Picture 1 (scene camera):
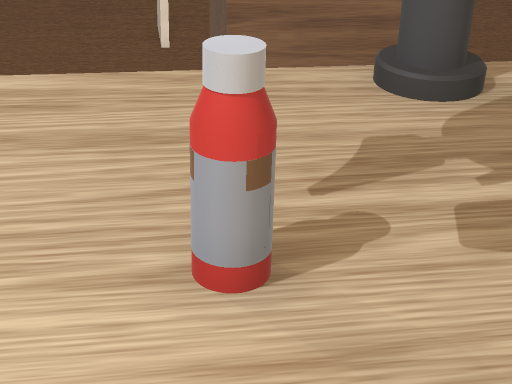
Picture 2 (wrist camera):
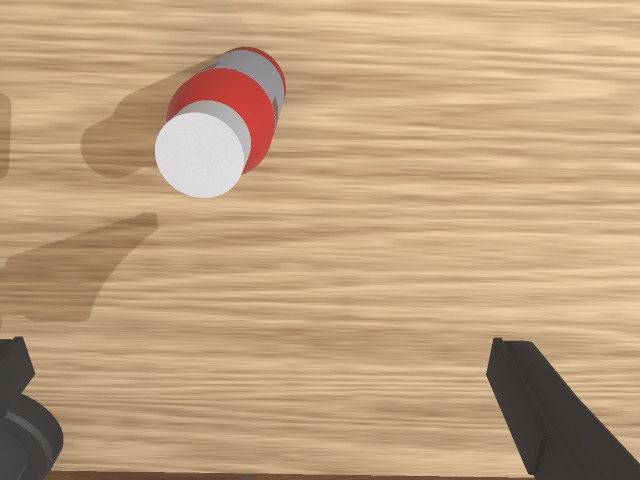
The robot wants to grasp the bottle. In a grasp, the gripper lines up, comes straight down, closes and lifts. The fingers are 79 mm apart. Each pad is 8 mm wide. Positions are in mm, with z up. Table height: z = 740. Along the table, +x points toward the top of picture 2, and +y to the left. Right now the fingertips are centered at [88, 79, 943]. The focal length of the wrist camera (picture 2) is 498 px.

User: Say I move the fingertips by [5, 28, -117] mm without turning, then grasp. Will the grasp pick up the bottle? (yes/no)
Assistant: yes
